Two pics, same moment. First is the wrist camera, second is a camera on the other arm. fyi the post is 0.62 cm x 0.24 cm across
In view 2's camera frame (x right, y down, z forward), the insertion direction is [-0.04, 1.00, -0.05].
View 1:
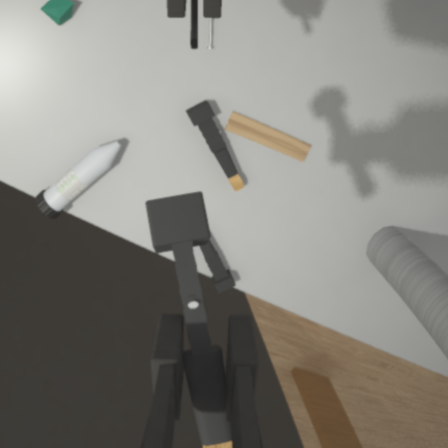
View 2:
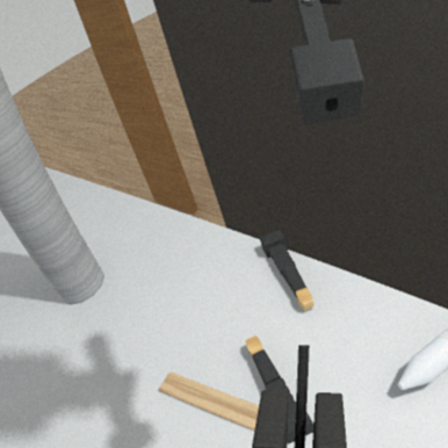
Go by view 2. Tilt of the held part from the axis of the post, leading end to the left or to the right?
Right

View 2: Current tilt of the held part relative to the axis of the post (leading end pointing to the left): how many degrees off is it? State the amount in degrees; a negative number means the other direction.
-12

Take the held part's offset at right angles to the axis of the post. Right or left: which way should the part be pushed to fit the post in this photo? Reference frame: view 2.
It should be pushed to the left.

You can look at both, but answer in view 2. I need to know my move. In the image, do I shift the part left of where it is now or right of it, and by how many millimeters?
Left of it, 4.7 mm

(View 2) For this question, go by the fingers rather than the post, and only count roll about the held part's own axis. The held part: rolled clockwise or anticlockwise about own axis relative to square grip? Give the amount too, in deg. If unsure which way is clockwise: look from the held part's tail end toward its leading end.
Clockwise, 4°

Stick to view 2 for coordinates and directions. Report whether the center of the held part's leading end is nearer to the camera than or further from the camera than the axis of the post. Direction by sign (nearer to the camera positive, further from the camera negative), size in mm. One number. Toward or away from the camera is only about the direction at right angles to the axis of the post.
4.4
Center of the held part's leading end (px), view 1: [173, 203]
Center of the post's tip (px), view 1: [194, 44]
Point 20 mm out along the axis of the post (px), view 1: [193, 98]
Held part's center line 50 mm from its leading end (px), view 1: [208, 394]
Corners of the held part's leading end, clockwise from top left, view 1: [144, 200], [202, 190], [198, 206], [149, 214]
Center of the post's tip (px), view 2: [303, 345]
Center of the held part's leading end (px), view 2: [331, 104]
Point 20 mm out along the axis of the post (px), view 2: [307, 252]
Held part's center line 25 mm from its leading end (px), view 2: [310, 18]
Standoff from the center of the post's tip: 52.8 mm
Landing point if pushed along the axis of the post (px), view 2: [326, 347]
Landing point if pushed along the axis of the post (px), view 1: [178, 35]
